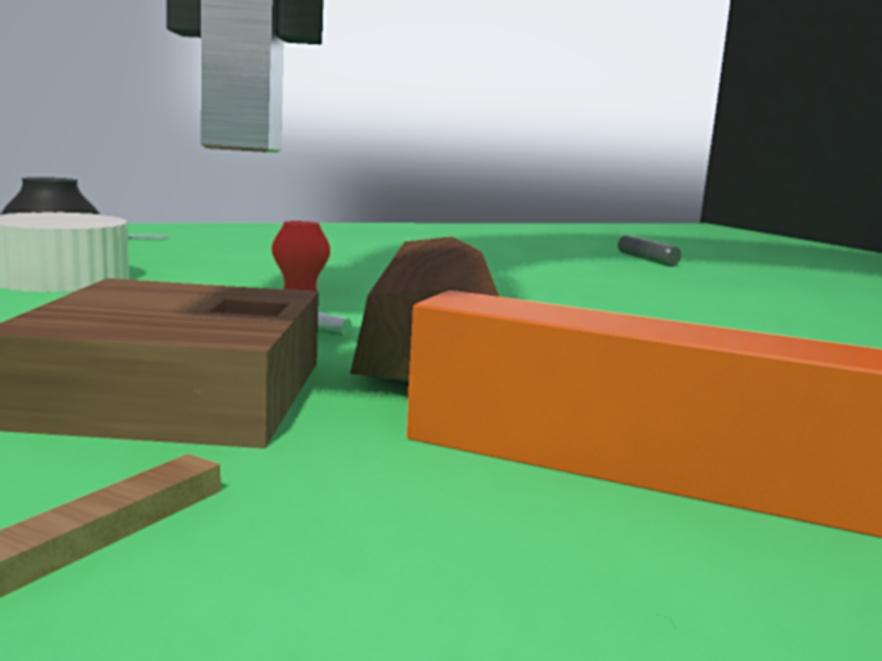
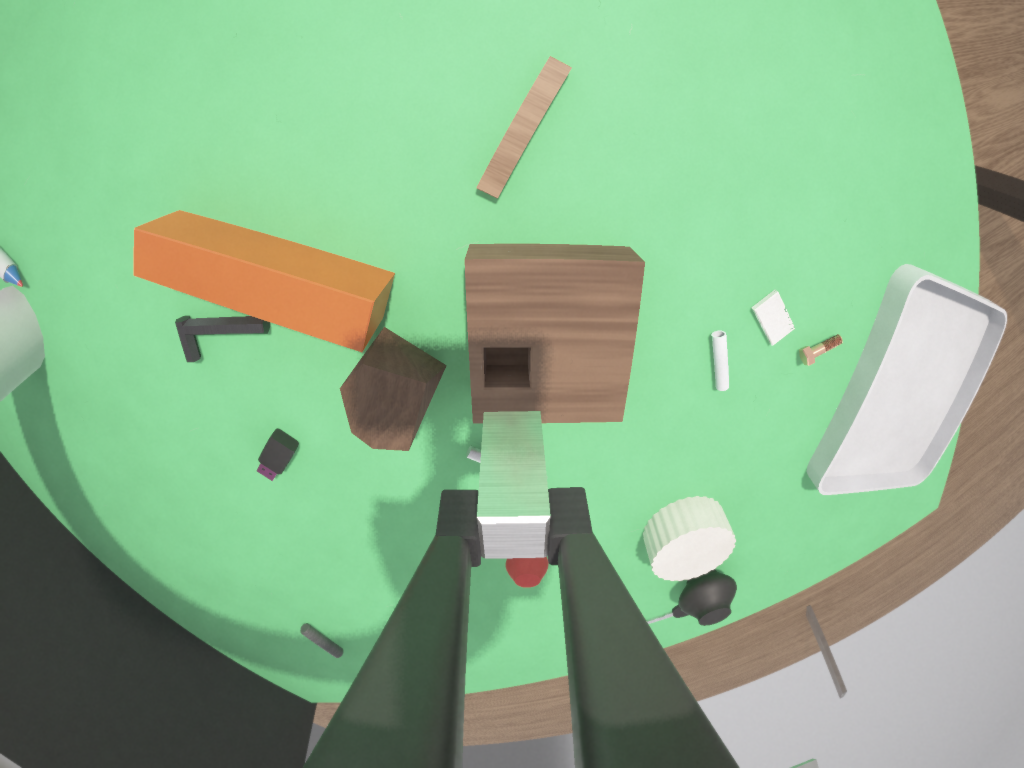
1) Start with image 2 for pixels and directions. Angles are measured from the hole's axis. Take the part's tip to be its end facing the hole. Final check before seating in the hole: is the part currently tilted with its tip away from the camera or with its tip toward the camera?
It is tilted with its tip 2° toward the camera.
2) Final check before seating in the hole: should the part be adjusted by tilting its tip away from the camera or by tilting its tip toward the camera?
It should be adjusted by tilting its tip 2° away from the camera.
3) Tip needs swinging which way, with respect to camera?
Away from the camera.
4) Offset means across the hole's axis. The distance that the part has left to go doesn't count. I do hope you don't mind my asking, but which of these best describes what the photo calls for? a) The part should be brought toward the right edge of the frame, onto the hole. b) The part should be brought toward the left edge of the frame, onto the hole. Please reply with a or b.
b
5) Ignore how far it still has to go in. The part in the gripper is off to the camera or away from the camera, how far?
To the camera, 1.4 mm.
